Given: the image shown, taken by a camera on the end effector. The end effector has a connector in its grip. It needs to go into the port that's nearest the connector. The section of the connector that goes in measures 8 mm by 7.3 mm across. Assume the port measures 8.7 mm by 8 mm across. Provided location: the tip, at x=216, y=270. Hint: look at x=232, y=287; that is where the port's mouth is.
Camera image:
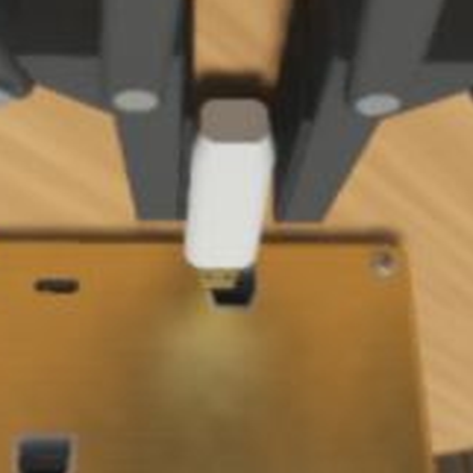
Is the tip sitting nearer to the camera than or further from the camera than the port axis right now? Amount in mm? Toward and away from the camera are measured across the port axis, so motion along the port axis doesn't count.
Further, 2.4 mm
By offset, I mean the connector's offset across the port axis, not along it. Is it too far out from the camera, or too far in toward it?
Too far out from the camera, 2.4 mm.
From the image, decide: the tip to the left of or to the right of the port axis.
Left
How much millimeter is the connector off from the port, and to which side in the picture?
3.3 mm to the left
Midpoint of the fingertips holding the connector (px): x=229, y=166
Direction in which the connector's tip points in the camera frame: [-0.05, 0.51, 0.86]
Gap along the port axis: 1.2 mm
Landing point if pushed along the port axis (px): x=216, y=273
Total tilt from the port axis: 0.0°
